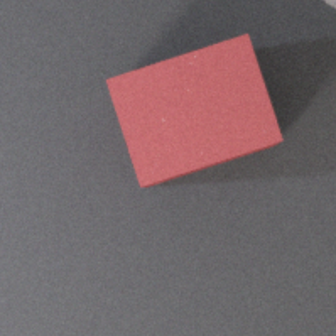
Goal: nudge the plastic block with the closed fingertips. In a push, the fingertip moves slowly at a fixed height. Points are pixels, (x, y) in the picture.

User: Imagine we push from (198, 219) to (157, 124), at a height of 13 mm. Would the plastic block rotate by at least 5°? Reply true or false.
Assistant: true
